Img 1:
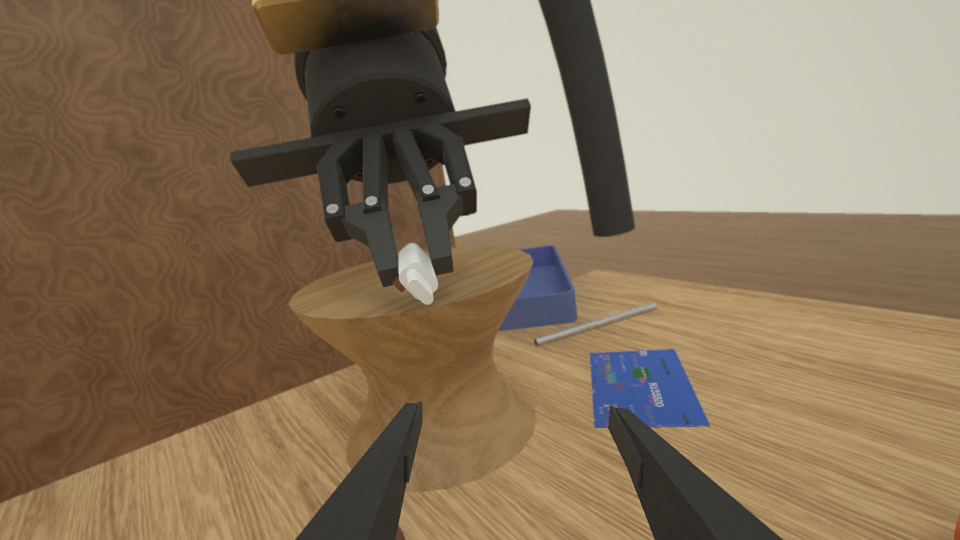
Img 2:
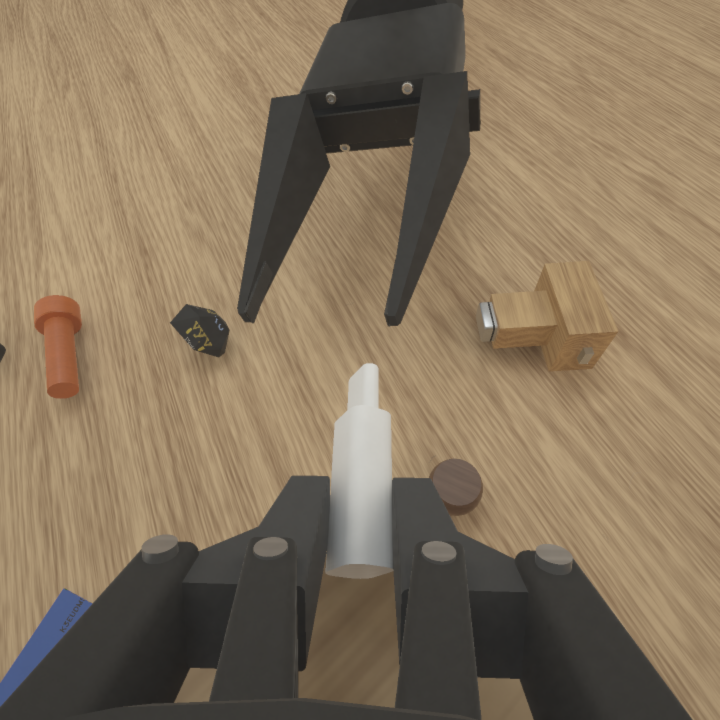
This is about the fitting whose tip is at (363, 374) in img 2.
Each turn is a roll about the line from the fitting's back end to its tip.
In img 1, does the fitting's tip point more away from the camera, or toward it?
Toward
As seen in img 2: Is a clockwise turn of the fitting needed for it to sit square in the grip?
No
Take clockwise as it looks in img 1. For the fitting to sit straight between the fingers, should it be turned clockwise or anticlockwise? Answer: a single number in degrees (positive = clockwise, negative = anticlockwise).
29
